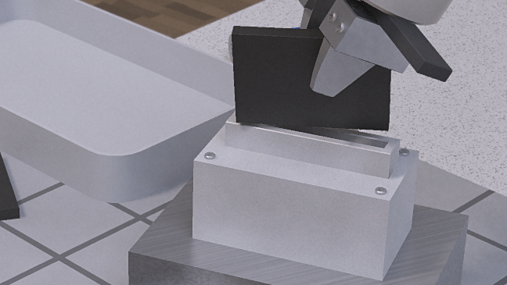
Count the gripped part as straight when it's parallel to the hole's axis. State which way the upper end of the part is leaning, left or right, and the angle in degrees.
Left, 3.1 degrees
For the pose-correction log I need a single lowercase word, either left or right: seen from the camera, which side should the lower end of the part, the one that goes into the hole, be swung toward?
left
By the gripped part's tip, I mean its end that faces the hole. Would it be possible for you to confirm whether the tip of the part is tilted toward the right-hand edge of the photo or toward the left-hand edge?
It is tilted toward the right-hand edge.
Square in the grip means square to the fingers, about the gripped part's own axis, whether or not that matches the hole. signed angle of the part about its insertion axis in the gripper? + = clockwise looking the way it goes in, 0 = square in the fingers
+28.1°
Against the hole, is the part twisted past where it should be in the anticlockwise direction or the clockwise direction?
anticlockwise
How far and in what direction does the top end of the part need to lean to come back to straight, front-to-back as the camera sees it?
11.4° away from the camera
